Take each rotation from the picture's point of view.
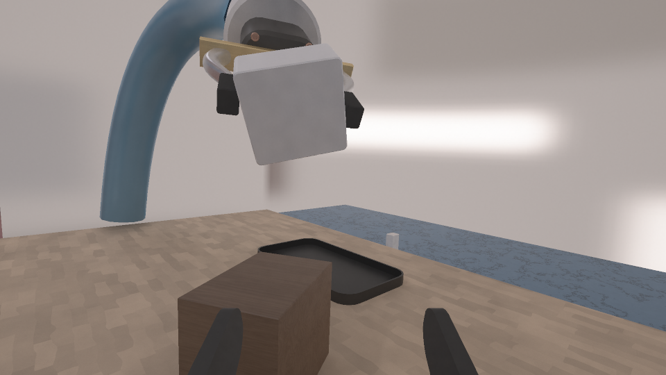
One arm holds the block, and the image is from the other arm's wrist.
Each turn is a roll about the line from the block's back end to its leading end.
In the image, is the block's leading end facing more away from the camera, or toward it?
Toward
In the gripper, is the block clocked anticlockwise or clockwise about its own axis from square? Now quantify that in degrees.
18° anticlockwise
